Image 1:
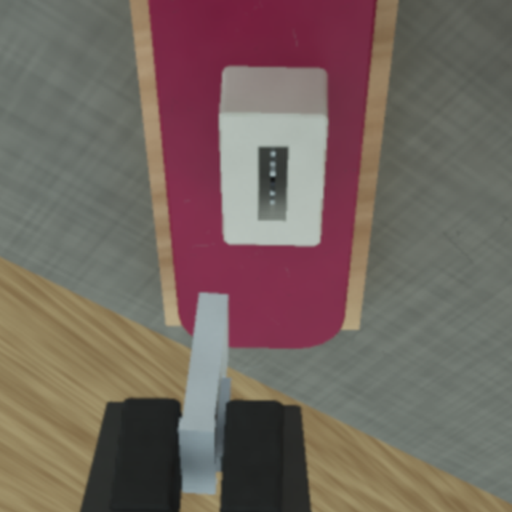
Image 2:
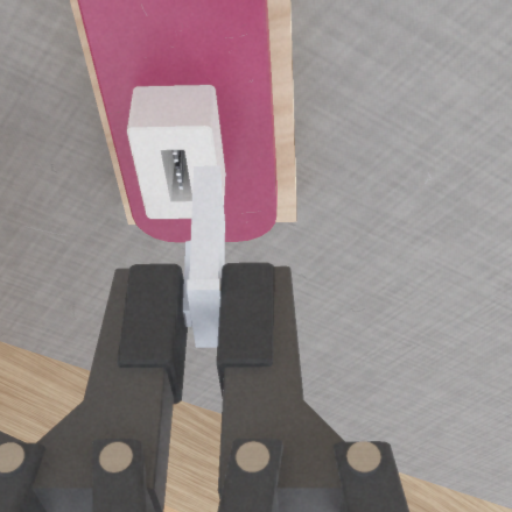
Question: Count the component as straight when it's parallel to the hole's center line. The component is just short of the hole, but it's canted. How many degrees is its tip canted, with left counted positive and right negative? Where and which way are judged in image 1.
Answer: -2.2°
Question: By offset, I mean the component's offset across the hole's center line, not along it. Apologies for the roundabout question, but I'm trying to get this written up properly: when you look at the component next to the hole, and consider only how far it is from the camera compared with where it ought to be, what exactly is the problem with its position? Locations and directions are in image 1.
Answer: It's too far from the camera
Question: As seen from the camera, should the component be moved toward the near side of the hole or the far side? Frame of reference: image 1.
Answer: near
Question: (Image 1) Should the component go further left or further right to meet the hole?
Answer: right
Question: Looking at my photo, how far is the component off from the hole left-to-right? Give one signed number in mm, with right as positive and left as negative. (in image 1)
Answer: -8.2 mm
